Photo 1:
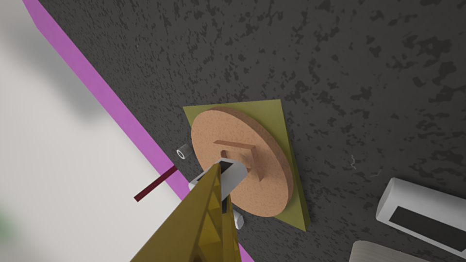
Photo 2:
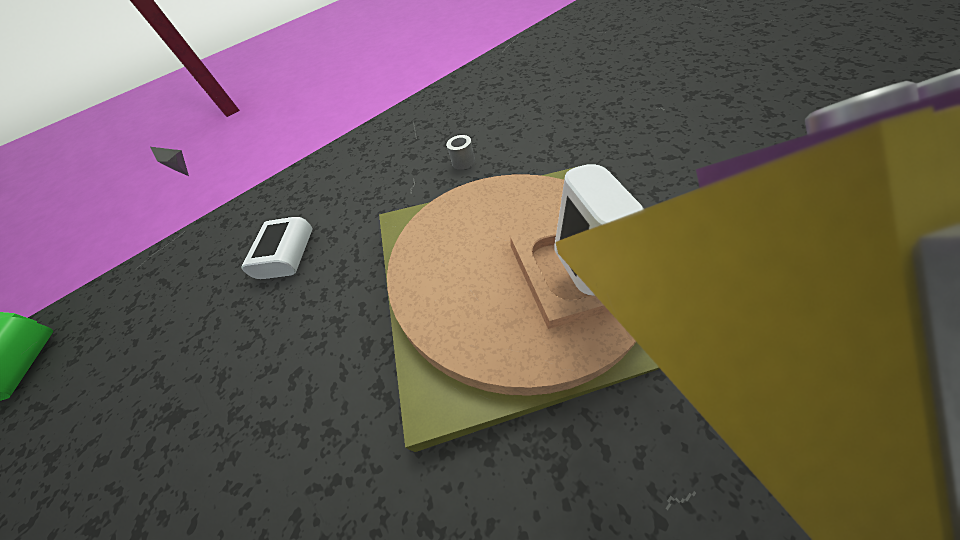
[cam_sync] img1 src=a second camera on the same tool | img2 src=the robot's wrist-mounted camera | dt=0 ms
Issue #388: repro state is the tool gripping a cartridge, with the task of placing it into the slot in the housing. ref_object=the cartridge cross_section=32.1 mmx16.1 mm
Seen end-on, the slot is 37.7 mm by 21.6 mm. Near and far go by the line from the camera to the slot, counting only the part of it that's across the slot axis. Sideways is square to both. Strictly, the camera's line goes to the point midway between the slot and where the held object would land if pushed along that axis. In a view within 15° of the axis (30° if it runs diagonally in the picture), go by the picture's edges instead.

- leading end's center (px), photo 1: (233, 166)
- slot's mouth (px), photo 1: (234, 161)
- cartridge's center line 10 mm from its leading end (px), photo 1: (226, 173)
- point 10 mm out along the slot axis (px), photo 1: (227, 167)
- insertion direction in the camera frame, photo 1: [0.65, -0.45, 0.61]
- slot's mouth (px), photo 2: (563, 264)
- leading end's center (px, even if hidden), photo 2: (582, 264)
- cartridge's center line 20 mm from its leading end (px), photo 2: (592, 231)
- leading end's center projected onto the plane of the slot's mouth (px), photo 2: (579, 278)
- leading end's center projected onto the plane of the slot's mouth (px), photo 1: (240, 160)
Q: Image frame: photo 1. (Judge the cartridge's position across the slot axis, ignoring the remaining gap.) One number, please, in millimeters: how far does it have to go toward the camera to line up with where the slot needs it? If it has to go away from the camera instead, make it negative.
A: -9.6 mm
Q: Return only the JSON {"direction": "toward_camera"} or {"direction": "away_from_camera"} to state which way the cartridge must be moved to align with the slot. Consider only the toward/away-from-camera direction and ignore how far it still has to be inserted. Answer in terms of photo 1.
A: {"direction": "away_from_camera"}
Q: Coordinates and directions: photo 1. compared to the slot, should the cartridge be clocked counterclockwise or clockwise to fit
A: clockwise
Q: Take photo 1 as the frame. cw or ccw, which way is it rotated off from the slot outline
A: ccw
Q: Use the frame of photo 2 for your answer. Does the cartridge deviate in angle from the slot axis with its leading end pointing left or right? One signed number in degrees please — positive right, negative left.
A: 0
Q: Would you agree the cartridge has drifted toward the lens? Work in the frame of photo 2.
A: Yes
